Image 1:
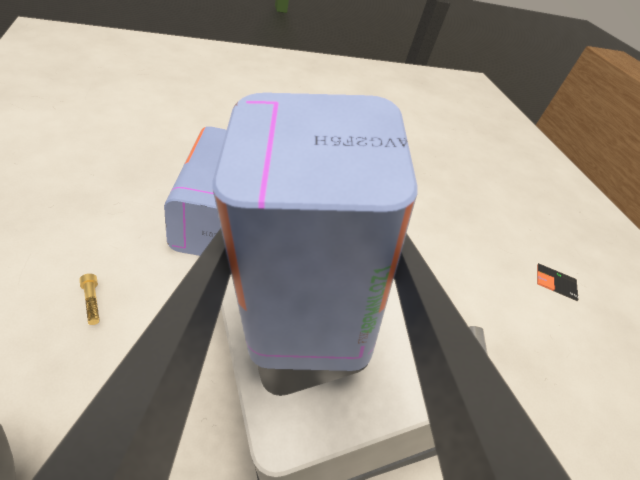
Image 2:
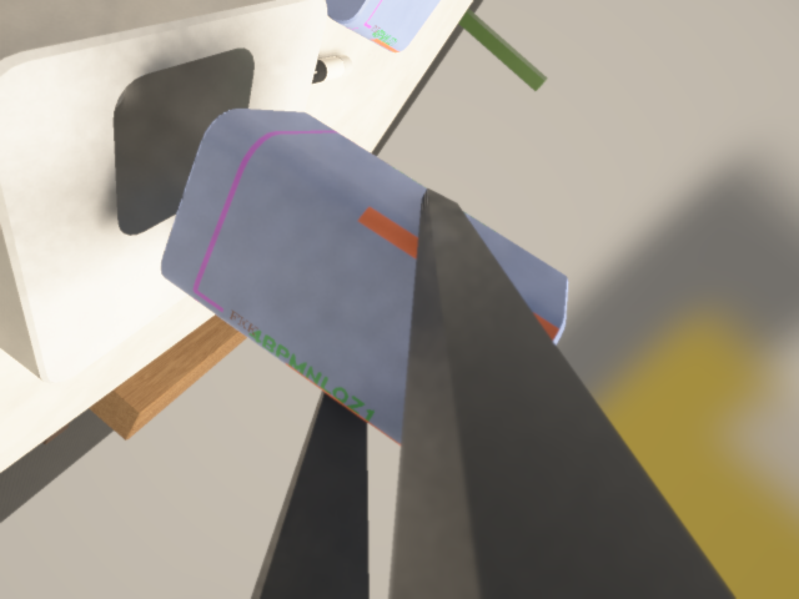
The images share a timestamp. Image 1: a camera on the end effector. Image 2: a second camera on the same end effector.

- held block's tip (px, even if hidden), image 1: (311, 314)
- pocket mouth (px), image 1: (305, 332)
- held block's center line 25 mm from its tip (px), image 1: (312, 279)
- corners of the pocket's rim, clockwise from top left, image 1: (241, 302), (337, 277), (376, 366), (265, 401)
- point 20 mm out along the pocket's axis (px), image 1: (305, 309)
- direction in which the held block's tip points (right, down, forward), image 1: [-0.02, 0.67, 0.74]
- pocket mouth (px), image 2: (189, 143)
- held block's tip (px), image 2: (239, 190)
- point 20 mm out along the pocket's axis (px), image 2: (245, 181)
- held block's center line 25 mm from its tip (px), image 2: (313, 240)
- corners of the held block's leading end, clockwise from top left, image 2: (212, 109), (313, 113), (257, 243), (153, 281)
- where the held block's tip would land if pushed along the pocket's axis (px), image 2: (180, 151)
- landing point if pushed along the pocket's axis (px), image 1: (310, 338)
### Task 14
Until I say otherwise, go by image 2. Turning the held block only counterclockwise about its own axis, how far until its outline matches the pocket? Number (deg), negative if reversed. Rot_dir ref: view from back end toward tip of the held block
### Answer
19
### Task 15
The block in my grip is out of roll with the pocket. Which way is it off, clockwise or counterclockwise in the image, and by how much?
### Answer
Clockwise, by 19°.
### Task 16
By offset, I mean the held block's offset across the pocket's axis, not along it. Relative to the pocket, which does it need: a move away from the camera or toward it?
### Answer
away
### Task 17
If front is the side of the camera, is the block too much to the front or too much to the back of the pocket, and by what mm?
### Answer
Too much to the front, 1.3 mm.
